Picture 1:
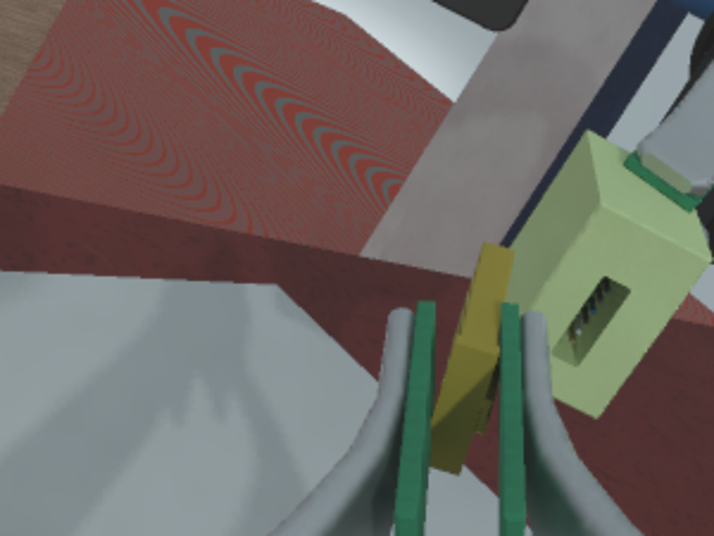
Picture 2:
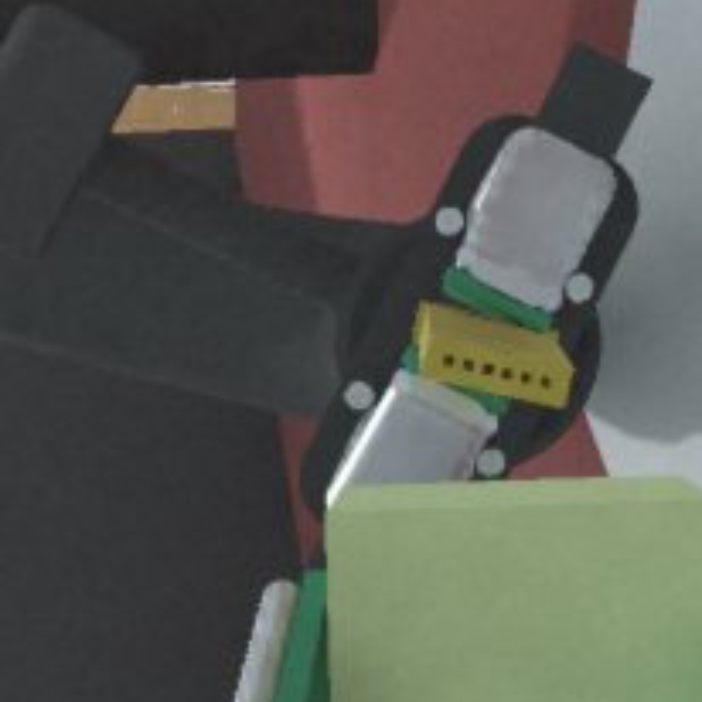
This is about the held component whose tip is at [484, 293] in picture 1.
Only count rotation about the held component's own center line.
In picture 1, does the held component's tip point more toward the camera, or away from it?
away
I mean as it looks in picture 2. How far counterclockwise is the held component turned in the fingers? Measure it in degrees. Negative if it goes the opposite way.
+15
